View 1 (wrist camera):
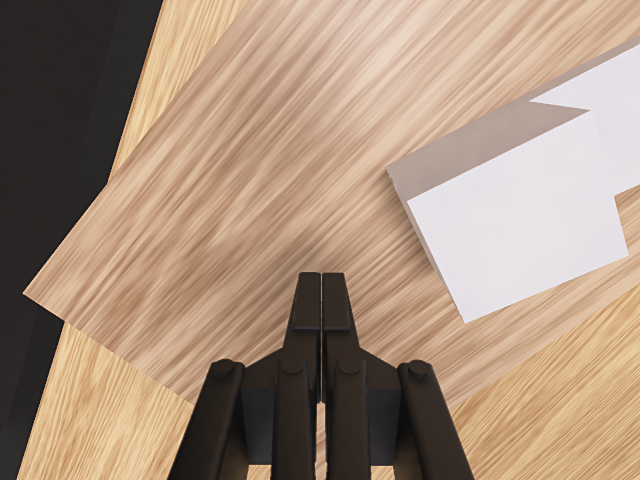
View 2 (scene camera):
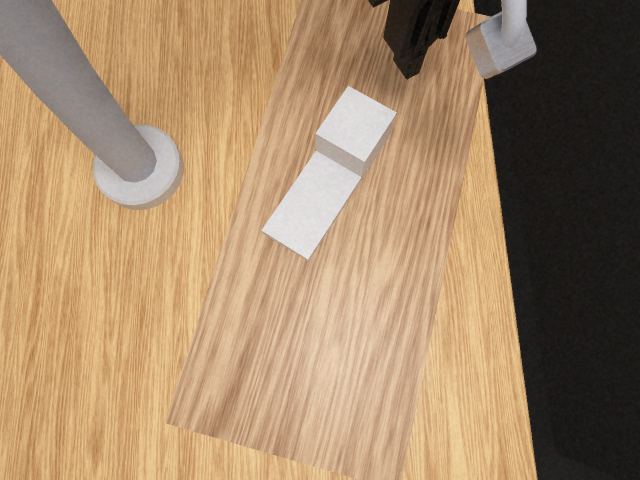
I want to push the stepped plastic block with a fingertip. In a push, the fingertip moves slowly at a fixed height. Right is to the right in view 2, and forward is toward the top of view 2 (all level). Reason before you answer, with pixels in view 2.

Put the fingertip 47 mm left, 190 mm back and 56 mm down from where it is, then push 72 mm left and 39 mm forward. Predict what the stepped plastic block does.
Center of mass: (342, 155)
Path: (357, 267) to (285, 230)
Looking along the push, its line passes 95 mm left of the center of mass.
Pushing on the left turns it clockwise.
Answer: It slides, and turns clockwise by about 25° (seen from above).
